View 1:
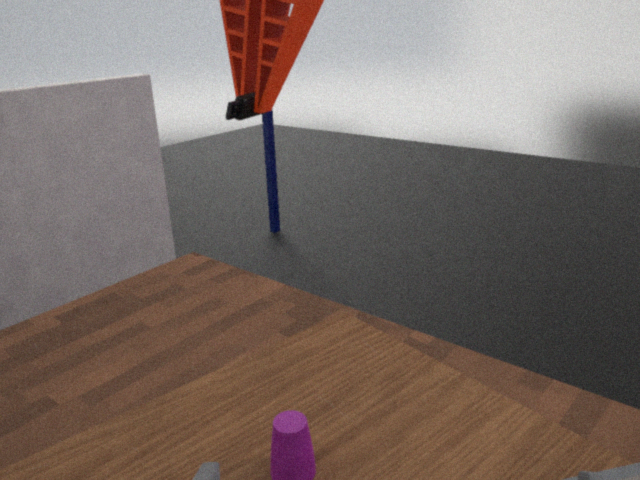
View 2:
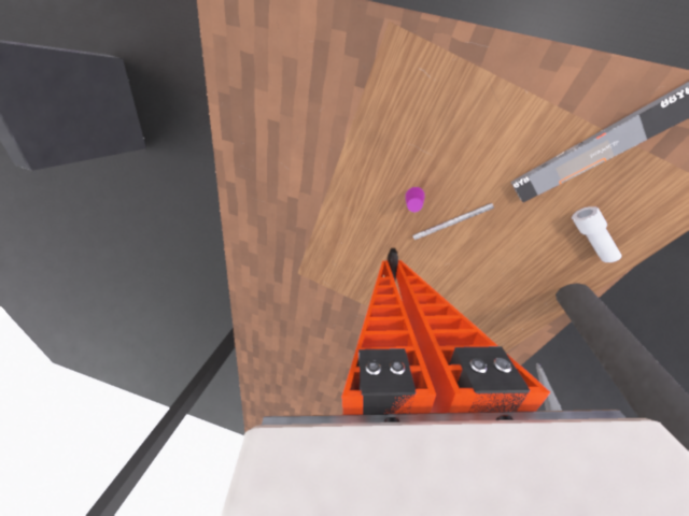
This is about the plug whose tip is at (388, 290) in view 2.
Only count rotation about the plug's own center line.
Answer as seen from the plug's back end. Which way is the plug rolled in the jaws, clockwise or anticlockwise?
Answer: anticlockwise
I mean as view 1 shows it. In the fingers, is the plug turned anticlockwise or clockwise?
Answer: clockwise
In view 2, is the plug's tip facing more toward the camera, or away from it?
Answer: away
